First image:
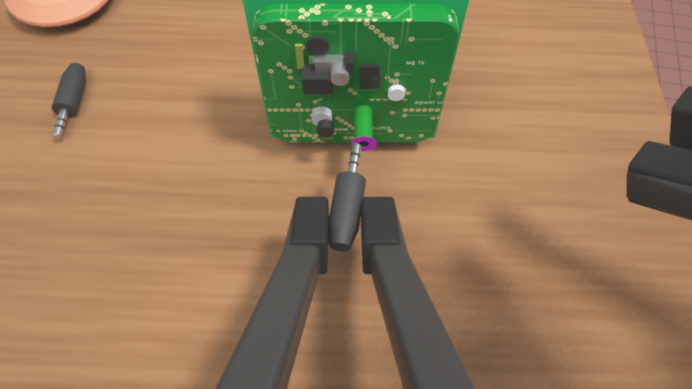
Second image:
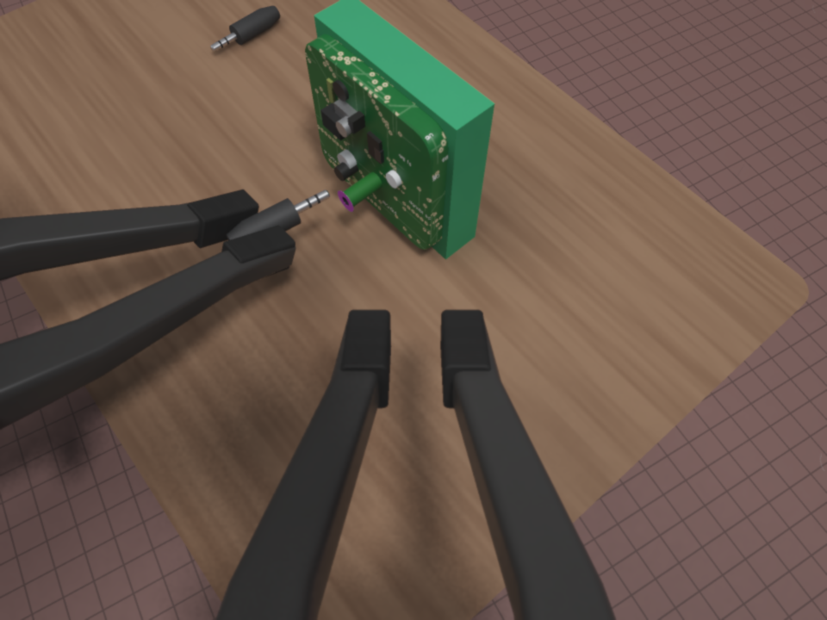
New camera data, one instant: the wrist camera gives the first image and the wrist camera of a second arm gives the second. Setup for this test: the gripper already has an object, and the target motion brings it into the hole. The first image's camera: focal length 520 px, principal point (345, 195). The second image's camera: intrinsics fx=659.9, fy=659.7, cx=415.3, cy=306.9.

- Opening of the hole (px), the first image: (363, 143)
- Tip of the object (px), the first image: (356, 145)
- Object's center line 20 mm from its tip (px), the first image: (348, 195)
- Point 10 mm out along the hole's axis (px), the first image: (364, 167)
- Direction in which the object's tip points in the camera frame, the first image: [0.14, -0.86, 0.49]
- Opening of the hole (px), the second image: (345, 201)
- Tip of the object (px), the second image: (328, 193)
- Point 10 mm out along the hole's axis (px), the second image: (324, 215)
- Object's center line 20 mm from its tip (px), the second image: (279, 218)
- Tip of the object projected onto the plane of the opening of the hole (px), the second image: (339, 185)
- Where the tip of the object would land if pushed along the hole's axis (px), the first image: (356, 133)

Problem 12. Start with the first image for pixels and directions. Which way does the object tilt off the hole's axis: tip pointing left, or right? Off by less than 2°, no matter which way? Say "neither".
Right

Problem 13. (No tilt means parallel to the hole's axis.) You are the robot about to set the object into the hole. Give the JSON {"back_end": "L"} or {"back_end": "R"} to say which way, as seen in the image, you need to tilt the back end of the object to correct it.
{"back_end": "R"}

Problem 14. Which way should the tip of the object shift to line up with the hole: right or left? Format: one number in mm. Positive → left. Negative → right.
-2.5

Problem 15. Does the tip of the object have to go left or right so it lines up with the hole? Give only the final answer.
Right

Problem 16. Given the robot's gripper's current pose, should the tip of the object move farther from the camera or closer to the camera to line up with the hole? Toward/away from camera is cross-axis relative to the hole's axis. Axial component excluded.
Farther

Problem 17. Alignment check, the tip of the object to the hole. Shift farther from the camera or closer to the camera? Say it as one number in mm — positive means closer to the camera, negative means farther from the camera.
-6.4
